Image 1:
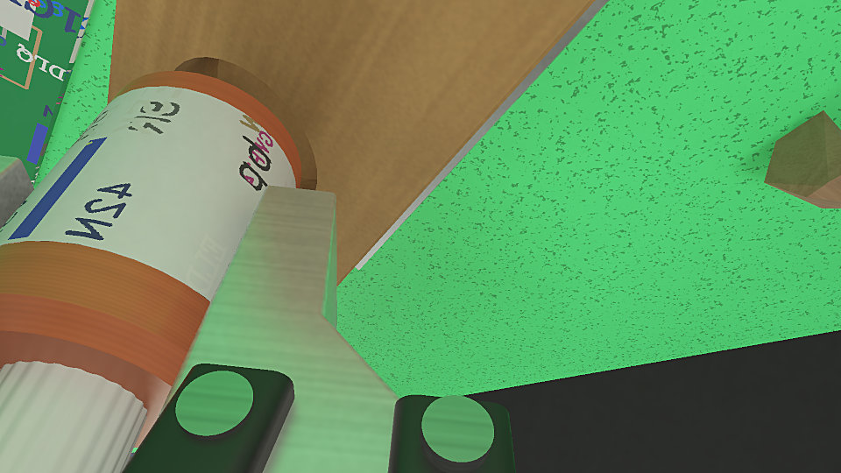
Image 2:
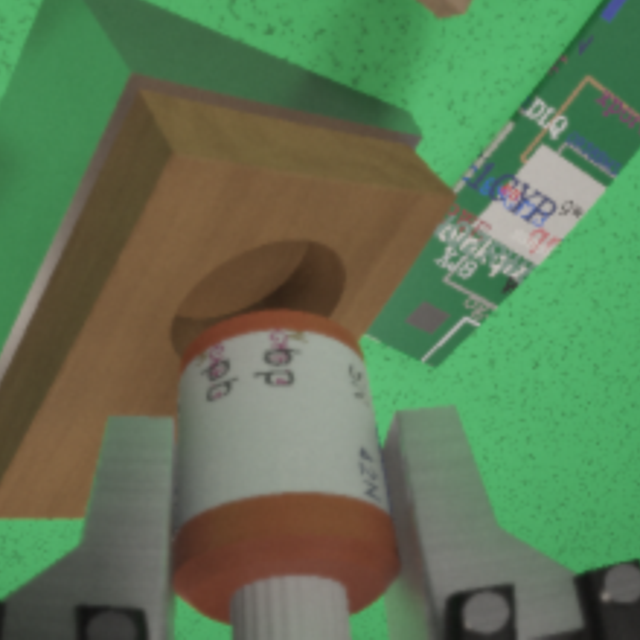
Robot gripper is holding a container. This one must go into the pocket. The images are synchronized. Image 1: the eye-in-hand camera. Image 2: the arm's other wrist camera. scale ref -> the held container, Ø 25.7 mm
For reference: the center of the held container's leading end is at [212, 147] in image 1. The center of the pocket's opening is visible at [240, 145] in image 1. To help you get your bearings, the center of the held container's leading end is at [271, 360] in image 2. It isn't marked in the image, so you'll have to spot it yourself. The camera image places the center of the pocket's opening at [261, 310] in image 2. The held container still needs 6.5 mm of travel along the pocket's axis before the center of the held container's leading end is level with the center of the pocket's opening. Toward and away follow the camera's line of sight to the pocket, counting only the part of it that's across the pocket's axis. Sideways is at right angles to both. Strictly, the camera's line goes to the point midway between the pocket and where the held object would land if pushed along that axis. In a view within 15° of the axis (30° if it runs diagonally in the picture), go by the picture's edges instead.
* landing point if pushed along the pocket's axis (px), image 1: [242, 125]
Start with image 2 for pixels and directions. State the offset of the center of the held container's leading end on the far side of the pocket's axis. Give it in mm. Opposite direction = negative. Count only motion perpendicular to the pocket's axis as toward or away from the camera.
3.2
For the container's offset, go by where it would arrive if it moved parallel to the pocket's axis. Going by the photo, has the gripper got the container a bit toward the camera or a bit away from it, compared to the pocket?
A bit away from the camera, 3.2 mm.
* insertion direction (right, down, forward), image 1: [0.41, -0.61, 0.68]
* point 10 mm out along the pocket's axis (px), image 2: [290, 359]
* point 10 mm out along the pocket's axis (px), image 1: [194, 180]
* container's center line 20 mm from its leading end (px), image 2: [279, 477]
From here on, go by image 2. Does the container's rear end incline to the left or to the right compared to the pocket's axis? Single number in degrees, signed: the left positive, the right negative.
19
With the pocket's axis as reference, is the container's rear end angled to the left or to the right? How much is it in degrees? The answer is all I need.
19 degrees left
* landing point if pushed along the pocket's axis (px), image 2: [253, 328]
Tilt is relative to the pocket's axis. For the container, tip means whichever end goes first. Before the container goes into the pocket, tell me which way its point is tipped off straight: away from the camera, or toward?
Away
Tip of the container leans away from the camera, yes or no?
Yes
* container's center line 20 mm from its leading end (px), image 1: [153, 255]
